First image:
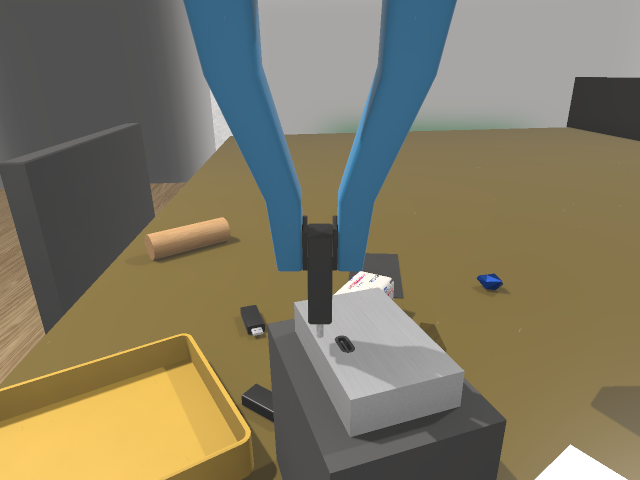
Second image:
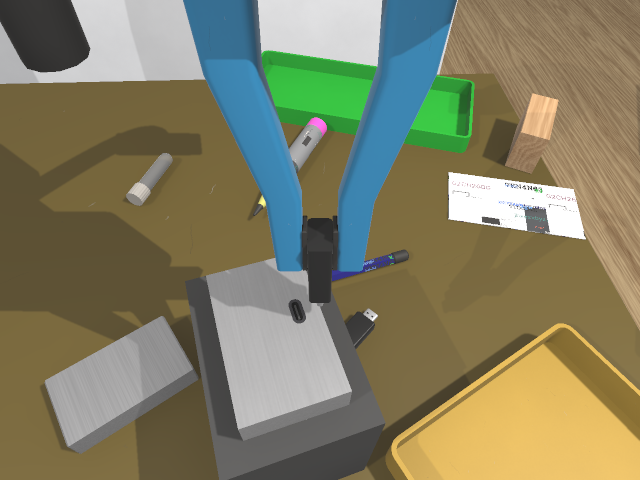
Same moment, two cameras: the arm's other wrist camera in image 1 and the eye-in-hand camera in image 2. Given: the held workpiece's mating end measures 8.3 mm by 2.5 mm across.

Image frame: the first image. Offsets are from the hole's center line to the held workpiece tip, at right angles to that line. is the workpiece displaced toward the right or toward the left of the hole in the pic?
toward the left

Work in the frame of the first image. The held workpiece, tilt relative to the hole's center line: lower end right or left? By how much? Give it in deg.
1° left

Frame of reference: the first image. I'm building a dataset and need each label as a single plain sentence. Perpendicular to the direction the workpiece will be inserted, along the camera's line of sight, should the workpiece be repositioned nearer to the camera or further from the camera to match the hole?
It should be repositioned further from the camera.

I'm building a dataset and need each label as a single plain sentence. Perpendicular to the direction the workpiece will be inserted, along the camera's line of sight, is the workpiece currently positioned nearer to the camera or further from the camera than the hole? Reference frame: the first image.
It is positioned nearer to the camera.

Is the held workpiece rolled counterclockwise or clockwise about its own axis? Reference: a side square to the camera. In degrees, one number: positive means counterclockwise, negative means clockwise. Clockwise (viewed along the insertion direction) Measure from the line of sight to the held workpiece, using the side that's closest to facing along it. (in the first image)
0

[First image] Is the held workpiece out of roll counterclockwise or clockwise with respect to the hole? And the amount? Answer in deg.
19° clockwise
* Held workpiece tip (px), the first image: (320, 331)
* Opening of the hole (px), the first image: (344, 343)
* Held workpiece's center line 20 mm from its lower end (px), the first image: (320, 281)
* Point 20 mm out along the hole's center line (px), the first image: (344, 295)
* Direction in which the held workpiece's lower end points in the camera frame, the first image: [0.00, 0.93, 0.37]
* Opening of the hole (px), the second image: (297, 311)
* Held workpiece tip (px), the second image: (319, 297)
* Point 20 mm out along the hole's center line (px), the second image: (295, 283)
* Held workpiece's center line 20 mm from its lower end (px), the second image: (319, 267)
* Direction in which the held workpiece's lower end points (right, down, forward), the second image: [0.00, 0.63, 0.78]
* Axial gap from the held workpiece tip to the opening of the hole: 6.8 mm
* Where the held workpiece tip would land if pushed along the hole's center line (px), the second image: (319, 306)
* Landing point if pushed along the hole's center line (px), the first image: (320, 347)
